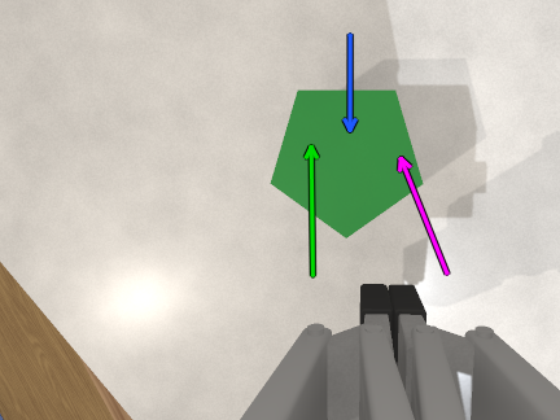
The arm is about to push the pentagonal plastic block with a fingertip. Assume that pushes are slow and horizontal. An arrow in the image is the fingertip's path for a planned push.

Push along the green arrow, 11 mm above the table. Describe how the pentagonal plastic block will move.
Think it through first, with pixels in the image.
The push goes from [313, 275] to [311, 146].
In the image, it goes mostly up.
The center of mass is at [348, 159].
The push's line passes left of the center of mass.
Pushing up, left of the center of mass, turns it clockwise.
Answer: It slides, and turns clockwise by about 30° (seen from above).
